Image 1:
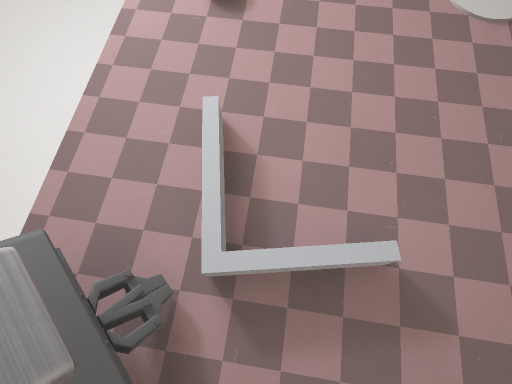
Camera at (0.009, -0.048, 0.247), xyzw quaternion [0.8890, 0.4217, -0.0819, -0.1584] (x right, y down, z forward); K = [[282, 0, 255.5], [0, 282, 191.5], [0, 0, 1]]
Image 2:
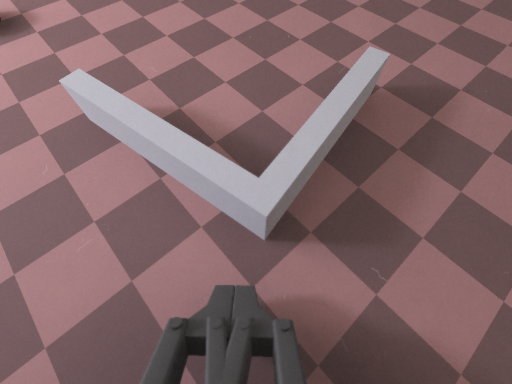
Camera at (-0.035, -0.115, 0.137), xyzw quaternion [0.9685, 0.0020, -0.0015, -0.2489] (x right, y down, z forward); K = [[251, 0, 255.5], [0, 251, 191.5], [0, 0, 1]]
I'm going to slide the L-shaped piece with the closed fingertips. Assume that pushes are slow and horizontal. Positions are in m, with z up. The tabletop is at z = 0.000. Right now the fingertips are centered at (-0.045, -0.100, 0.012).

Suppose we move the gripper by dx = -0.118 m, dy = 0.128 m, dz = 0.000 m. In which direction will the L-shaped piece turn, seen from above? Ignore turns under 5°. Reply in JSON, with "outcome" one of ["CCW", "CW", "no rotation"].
{"outcome": "no rotation"}

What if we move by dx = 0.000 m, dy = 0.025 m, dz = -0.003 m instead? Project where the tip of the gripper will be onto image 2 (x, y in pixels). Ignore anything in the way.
(237, 243)
